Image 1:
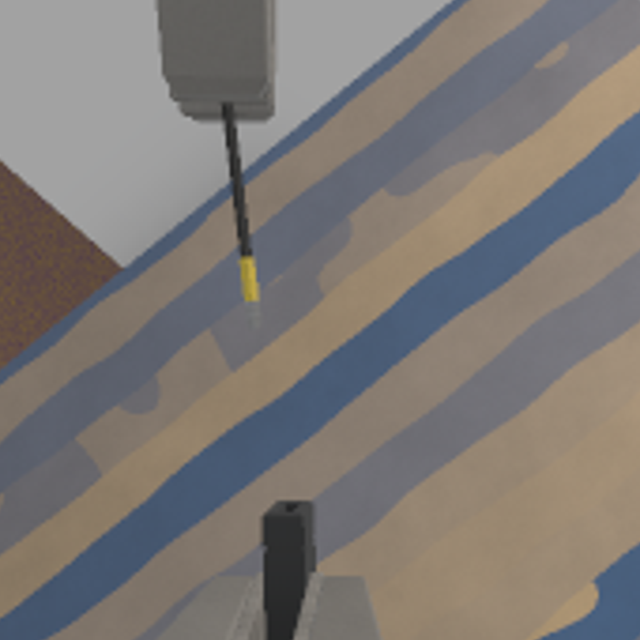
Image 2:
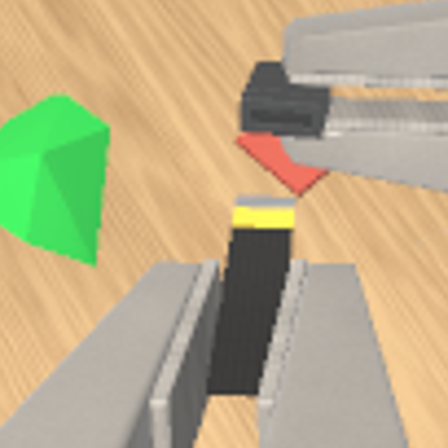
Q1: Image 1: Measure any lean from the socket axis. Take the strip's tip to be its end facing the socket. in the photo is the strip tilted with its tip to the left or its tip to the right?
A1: right

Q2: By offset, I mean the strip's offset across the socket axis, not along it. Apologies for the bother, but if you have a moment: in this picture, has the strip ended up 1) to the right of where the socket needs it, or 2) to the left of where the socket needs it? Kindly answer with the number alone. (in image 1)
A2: 2

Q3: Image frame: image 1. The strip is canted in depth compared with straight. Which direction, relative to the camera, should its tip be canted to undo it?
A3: Toward the camera

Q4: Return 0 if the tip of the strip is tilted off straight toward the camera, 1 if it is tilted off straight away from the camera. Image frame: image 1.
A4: 1
